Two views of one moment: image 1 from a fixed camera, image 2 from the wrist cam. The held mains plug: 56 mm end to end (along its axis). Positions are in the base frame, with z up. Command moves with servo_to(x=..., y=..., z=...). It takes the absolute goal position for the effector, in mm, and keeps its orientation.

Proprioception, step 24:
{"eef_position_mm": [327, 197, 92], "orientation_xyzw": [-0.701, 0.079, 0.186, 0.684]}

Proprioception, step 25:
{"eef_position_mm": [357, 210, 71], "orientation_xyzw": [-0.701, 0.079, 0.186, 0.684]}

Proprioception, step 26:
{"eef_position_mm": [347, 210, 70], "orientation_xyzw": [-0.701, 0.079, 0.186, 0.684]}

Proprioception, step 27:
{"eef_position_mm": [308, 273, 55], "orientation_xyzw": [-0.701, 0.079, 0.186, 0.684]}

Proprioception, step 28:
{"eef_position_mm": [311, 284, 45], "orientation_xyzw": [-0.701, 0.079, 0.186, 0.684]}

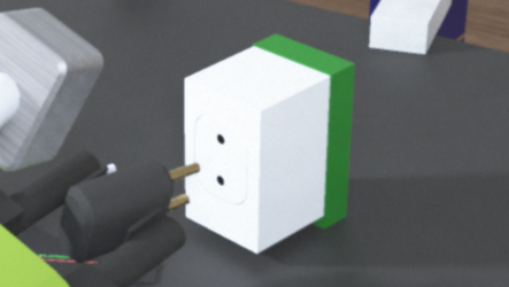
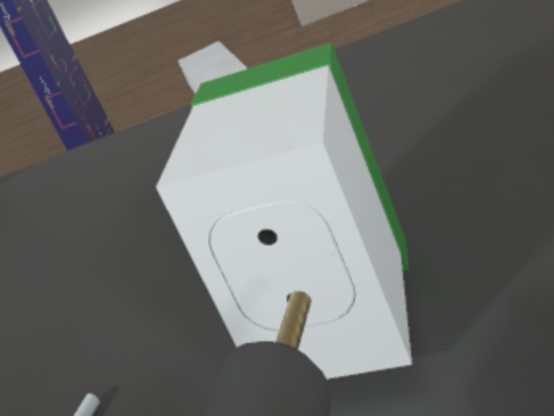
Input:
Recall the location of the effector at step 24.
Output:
[327, 197, 92]
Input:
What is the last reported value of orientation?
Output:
[-0.701, 0.079, 0.186, 0.684]
